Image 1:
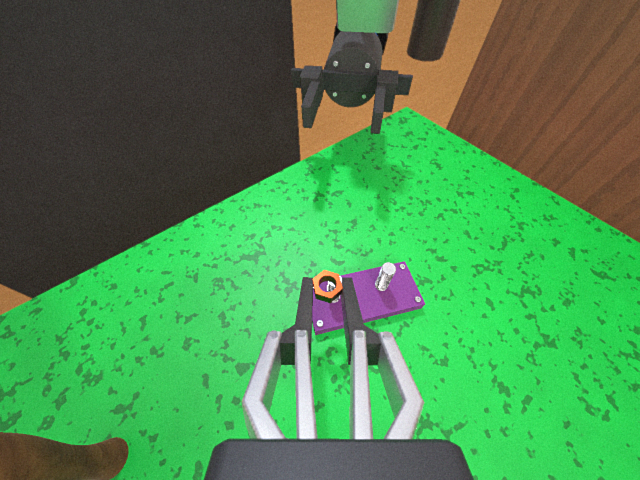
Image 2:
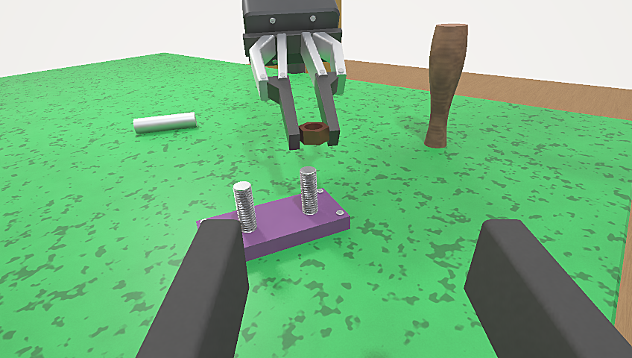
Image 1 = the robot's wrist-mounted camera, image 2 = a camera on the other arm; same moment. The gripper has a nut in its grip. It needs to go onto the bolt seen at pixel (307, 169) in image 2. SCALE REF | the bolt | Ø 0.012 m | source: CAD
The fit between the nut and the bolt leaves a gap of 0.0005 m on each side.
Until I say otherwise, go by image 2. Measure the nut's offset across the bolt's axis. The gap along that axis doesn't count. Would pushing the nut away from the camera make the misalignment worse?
Yes

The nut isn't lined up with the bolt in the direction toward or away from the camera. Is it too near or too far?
Too far

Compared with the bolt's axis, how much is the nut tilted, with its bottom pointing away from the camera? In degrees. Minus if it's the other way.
0
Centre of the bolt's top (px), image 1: [335, 280]
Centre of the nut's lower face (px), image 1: [327, 289]
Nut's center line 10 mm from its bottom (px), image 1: [327, 283]
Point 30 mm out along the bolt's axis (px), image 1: [337, 262]
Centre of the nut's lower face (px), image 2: [314, 140]
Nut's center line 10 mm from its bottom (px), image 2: [313, 126]
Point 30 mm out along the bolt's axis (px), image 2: [305, 128]
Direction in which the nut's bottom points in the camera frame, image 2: [0.04, 0.88, 0.48]
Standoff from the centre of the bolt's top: 16 mm
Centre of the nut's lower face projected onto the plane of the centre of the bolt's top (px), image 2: [314, 159]
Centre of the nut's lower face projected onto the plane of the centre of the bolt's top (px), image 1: [326, 297]
